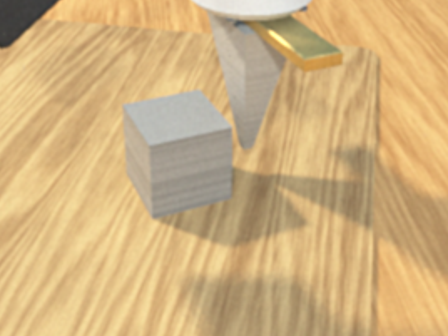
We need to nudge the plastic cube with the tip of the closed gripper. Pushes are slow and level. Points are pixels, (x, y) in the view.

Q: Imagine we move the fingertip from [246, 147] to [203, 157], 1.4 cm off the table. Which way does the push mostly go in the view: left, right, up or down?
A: left

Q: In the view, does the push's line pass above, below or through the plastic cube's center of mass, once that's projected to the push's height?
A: Through it

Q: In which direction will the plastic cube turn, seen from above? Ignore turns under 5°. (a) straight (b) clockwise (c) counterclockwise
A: a
